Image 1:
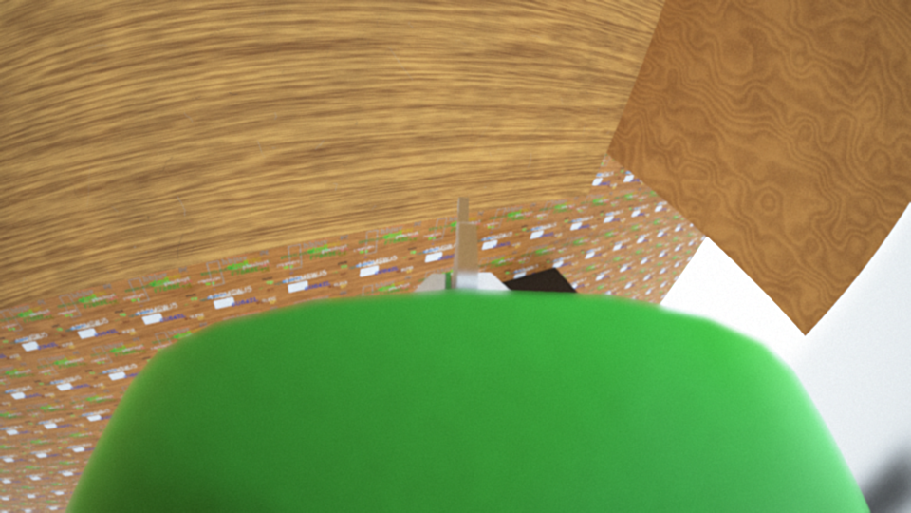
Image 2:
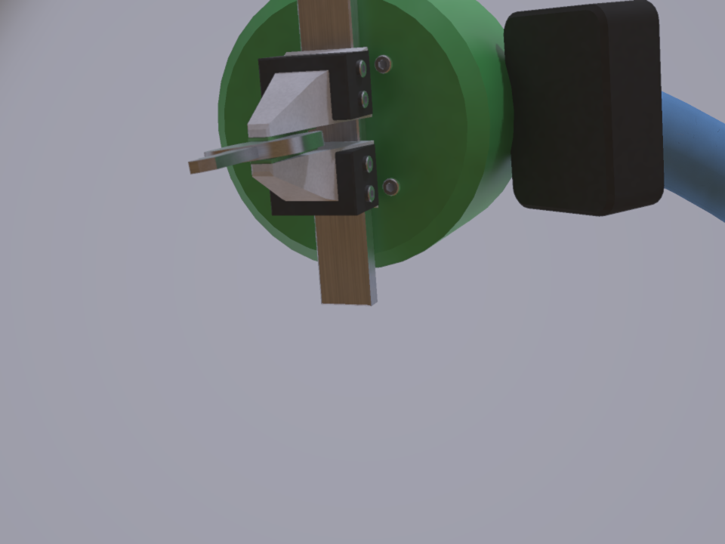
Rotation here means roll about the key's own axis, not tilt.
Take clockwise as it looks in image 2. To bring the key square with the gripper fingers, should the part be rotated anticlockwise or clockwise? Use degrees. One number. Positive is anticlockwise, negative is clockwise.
-7

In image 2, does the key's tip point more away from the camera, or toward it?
toward

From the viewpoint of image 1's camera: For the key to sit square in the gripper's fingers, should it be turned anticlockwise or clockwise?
anticlockwise

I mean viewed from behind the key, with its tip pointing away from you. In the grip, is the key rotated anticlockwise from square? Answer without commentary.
no
